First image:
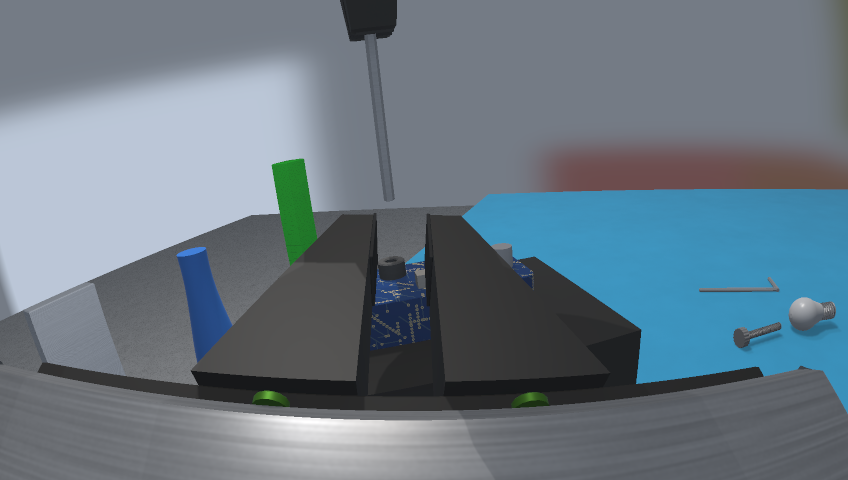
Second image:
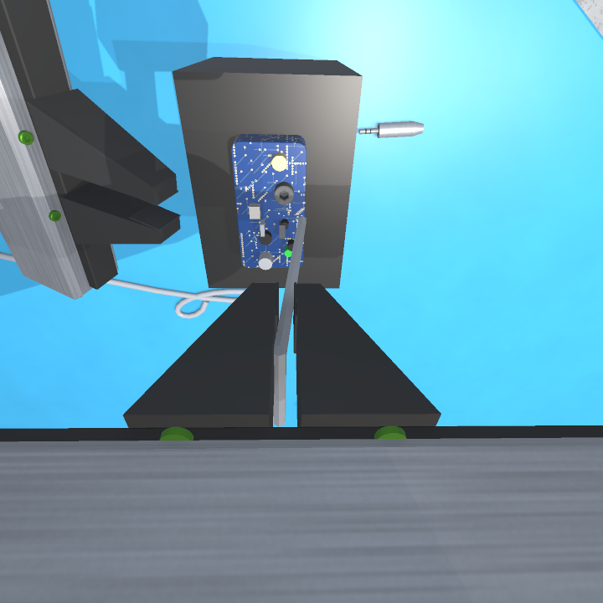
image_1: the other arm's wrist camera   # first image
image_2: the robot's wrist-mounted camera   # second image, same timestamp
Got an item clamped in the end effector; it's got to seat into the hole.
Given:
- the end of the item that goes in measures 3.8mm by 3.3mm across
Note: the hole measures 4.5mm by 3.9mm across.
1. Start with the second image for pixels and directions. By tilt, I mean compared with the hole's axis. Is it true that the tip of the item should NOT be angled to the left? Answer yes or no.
no
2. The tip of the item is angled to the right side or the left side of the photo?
It is angled to the right side.
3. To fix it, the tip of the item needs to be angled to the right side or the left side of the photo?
It needs to be angled to the left side.
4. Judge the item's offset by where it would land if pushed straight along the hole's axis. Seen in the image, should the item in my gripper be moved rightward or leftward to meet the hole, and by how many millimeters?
Leftward, 7.9 mm
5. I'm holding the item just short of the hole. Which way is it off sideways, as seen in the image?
Right.
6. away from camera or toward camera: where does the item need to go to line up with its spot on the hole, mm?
toward camera, 3.3 mm
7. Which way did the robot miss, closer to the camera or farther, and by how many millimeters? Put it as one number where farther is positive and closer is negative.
+3.3 mm
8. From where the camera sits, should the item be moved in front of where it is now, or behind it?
in front
